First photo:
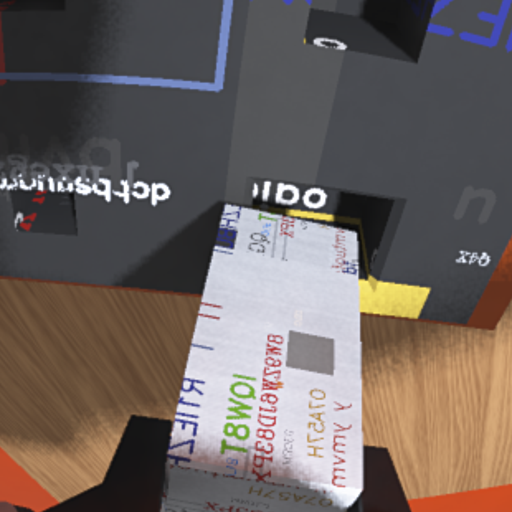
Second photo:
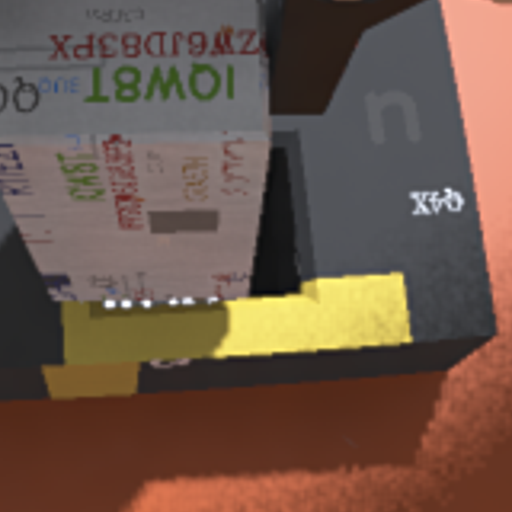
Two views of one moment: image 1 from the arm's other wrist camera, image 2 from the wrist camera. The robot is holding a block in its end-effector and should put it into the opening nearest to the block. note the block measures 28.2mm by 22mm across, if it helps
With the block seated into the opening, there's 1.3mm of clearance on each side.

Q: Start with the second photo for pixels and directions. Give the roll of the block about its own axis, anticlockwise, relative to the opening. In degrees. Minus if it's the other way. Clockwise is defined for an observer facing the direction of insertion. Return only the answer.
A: -4

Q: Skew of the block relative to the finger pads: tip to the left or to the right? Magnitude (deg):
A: 3 deg right

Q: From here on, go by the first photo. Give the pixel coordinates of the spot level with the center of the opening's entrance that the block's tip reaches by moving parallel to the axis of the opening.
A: (280, 242)

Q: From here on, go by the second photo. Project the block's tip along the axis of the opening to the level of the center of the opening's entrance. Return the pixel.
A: (149, 238)

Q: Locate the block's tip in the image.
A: (150, 230)

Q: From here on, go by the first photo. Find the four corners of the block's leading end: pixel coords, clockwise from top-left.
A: (228, 205), (352, 232), (327, 299), (215, 276)

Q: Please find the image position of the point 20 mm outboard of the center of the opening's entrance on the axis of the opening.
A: (320, 300)

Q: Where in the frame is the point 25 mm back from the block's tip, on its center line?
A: (271, 337)

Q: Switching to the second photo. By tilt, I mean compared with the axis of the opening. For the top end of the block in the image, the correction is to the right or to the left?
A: right

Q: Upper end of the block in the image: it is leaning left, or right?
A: left

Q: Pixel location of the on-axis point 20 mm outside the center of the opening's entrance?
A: (208, 174)

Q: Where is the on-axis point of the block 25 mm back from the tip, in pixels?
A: (141, 170)

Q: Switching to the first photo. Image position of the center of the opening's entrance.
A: (316, 239)

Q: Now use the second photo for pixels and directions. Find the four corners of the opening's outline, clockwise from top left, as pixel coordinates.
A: (93, 152), (287, 142), (305, 292), (102, 304)

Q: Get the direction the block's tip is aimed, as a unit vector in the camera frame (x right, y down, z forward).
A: [0.06, 0.34, 0.94]

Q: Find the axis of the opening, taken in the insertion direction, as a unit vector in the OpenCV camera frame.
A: [-0.01, 0.34, 0.94]

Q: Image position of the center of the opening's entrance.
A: (198, 221)

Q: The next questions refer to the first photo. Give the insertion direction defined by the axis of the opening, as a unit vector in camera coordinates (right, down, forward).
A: [0.00, -0.75, 0.66]

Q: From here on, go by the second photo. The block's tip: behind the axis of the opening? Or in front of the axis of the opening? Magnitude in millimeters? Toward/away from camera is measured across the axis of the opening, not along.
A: 4 mm in front

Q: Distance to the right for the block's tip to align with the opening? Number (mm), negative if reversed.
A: 7

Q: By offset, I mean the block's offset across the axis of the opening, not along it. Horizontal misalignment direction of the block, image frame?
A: left

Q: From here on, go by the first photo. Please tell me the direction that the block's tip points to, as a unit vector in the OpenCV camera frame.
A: [0.07, -0.74, 0.67]

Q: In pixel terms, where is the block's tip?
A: (280, 255)
